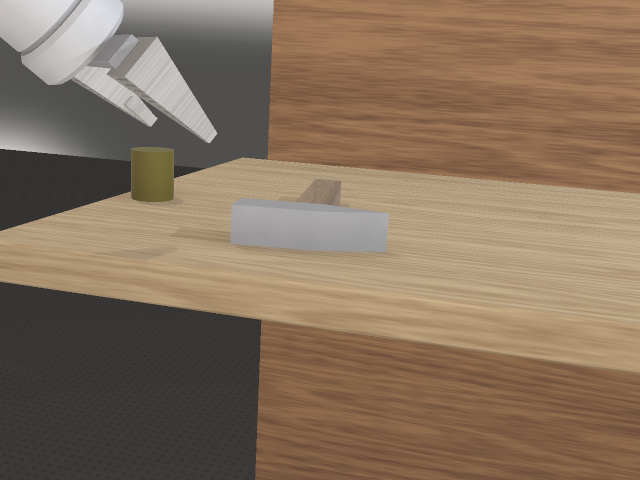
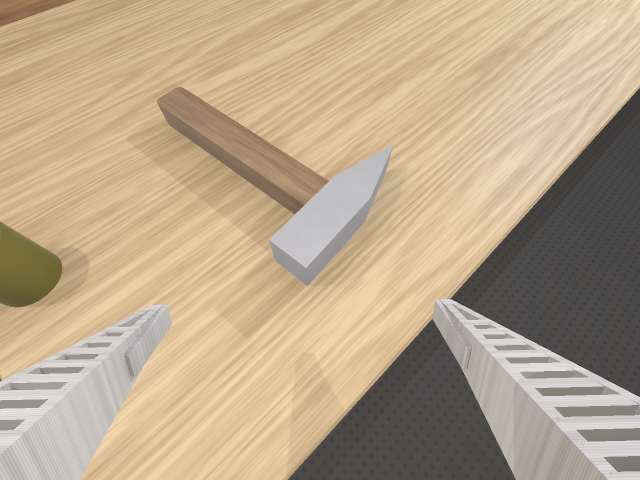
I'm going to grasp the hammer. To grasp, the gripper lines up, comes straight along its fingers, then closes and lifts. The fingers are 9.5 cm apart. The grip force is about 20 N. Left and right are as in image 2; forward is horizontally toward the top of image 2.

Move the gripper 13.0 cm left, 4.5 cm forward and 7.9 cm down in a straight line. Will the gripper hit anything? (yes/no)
yes
